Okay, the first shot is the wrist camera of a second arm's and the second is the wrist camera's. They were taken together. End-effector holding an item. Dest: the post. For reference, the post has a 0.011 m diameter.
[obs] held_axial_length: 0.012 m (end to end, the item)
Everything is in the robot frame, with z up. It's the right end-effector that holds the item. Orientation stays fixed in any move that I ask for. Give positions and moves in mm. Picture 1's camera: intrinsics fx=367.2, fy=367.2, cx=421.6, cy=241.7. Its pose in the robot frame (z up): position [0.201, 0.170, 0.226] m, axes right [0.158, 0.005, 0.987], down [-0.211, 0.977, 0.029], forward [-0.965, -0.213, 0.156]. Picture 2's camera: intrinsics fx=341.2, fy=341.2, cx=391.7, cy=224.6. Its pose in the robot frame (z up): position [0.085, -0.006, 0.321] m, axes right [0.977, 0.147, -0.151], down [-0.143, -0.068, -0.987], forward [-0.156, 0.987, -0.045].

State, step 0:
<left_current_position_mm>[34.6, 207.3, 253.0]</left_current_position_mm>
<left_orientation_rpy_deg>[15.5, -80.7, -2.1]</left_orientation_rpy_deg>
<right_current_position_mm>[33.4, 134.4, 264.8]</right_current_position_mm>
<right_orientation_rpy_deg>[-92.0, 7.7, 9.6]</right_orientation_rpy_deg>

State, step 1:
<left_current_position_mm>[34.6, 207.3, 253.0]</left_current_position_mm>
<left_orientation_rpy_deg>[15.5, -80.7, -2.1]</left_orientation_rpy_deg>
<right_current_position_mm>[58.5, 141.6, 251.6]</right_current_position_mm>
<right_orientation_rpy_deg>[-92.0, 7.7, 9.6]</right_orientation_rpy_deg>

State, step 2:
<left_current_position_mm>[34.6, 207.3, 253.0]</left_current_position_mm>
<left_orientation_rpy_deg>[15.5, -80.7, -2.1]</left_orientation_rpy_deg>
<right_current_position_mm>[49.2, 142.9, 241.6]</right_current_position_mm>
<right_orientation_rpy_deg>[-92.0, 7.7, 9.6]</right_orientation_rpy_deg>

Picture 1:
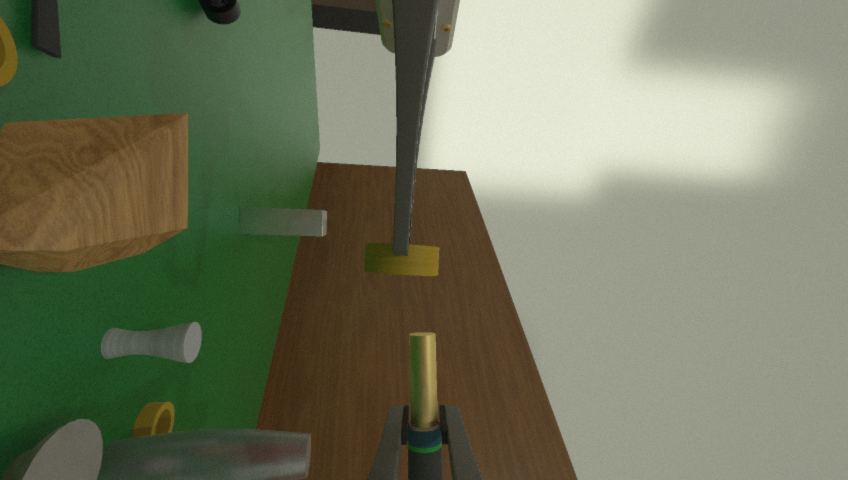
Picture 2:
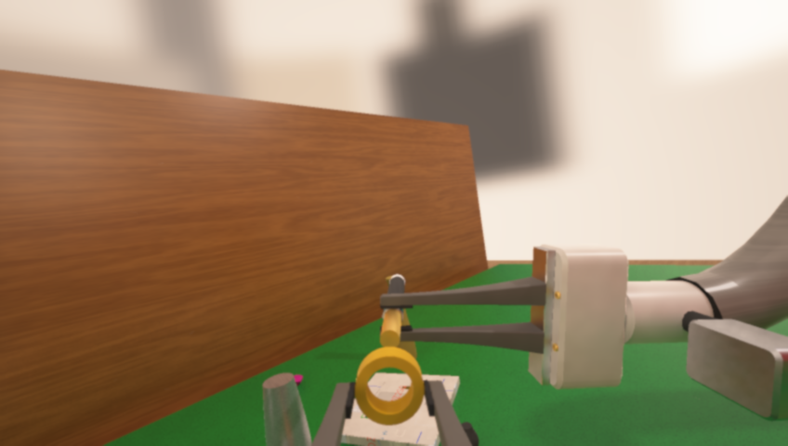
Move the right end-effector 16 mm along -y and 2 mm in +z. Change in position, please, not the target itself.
[0.0, -16.0, 2.0]
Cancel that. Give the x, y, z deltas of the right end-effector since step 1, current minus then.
[-9.3, 1.3, -10.0]
